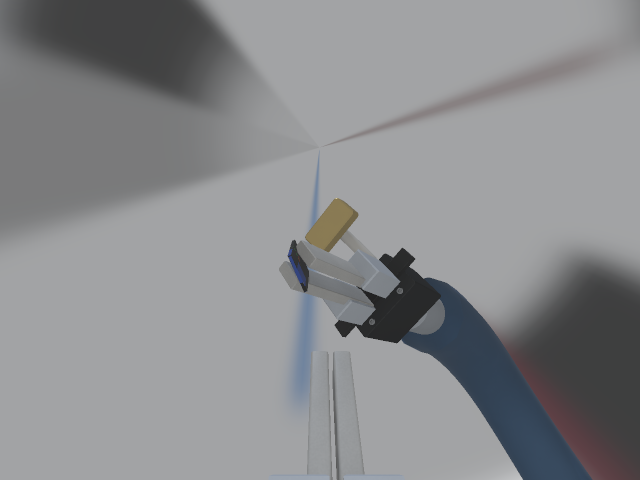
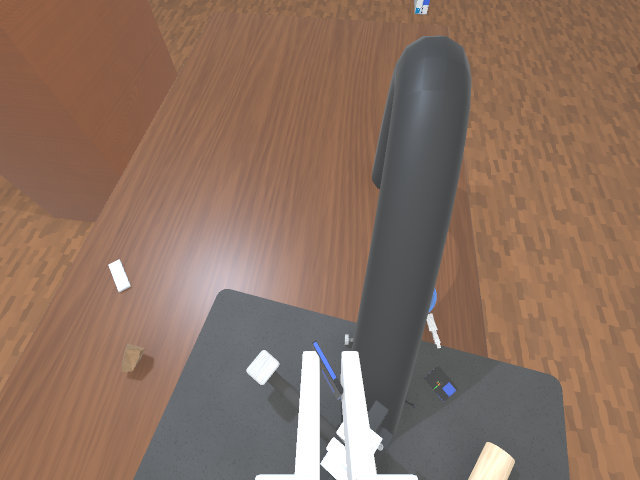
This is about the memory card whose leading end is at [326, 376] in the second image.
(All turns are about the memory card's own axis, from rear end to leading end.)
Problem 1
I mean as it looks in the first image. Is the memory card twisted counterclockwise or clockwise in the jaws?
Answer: Clockwise
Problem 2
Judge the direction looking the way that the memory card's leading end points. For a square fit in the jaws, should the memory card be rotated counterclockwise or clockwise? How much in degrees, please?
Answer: Clockwise, 30°
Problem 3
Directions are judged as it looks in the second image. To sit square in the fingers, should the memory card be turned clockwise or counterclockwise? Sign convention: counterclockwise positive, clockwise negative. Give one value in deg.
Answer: -30
